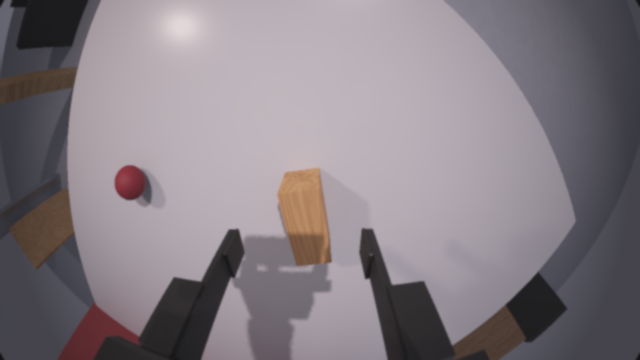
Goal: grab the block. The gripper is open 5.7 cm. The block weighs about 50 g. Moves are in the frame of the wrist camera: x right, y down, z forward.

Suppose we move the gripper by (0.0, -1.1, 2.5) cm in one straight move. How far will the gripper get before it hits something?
All the way

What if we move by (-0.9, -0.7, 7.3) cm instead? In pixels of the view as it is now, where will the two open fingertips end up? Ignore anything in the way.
(261, 207) and (332, 207)

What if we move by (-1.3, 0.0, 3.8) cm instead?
(242, 225) and (329, 225)

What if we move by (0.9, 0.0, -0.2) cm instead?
(257, 242) and (378, 241)

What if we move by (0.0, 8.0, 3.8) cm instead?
(269, 326) and (345, 326)

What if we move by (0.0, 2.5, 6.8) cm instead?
(272, 248) and (344, 248)

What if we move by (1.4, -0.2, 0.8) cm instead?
(272, 234) and (383, 231)

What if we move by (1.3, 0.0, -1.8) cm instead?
(258, 253) and (398, 250)

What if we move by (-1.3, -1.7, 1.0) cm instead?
(225, 203) and (332, 202)
